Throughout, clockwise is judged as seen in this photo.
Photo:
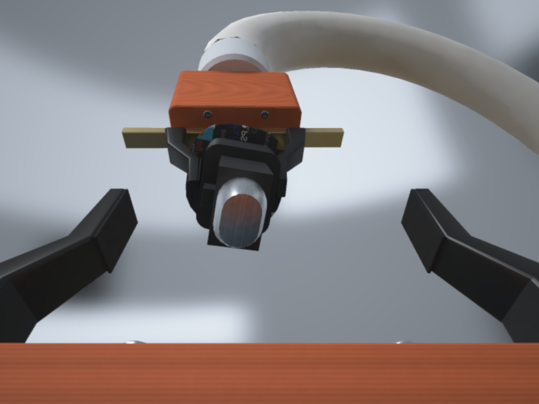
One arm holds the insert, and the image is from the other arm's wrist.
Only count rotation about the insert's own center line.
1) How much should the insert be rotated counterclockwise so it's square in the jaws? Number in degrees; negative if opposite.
10
